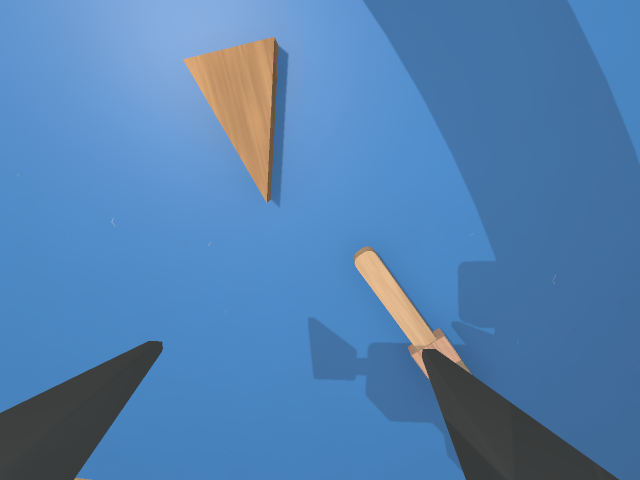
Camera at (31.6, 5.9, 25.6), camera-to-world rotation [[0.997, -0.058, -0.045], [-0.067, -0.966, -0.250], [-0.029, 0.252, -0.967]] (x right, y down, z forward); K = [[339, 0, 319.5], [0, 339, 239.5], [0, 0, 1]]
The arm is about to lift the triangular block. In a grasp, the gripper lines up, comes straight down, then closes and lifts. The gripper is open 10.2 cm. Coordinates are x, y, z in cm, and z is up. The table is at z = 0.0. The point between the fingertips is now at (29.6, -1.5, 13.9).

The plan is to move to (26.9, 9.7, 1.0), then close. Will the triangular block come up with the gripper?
Yes.
